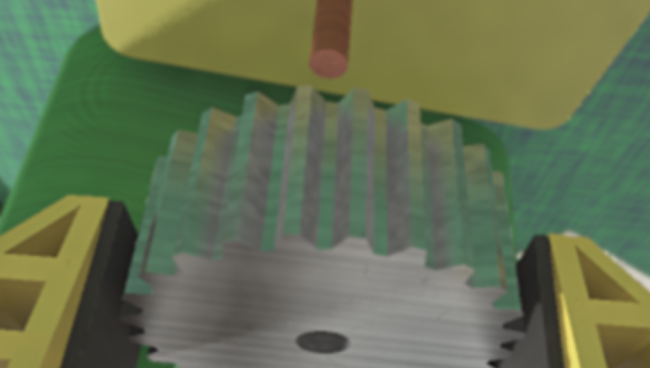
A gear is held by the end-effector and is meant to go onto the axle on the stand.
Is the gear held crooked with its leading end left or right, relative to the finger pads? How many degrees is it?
1° left
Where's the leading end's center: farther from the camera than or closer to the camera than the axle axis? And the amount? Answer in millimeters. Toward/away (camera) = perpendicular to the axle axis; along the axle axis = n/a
2 mm closer
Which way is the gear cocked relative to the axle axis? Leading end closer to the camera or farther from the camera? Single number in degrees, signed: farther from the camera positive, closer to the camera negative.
3
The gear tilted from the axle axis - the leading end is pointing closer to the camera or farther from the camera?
Farther
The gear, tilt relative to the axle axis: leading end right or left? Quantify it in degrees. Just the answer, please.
1° left
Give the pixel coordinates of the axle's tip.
[328, 64]
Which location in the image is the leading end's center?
[330, 214]
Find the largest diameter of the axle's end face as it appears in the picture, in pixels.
39
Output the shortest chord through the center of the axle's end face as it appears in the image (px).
29
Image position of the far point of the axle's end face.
[327, 78]
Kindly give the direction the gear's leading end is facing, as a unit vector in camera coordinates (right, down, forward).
[0.03, -0.84, 0.55]
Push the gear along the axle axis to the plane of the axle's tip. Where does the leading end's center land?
[343, 53]
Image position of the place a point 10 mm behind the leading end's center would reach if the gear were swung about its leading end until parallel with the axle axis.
[324, 286]
